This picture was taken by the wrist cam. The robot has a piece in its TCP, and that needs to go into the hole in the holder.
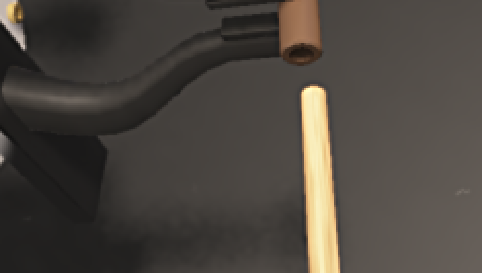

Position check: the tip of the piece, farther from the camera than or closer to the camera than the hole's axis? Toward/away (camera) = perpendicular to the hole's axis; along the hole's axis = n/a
Farther

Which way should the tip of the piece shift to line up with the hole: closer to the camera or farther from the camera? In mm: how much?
Closer, 1.3 mm

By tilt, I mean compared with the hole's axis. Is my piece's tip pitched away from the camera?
Yes.

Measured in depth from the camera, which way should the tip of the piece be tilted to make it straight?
Toward the camera

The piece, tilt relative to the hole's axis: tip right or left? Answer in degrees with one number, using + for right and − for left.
0

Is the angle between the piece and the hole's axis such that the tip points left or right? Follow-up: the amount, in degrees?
0°
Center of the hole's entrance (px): (301, 54)
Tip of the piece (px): (313, 95)
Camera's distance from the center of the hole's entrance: 13.8 cm
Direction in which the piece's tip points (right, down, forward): [-0.08, -0.70, 0.71]
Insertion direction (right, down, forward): [-0.09, -0.80, 0.60]
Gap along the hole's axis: 7.7 mm
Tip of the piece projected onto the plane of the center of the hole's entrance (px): (310, 58)
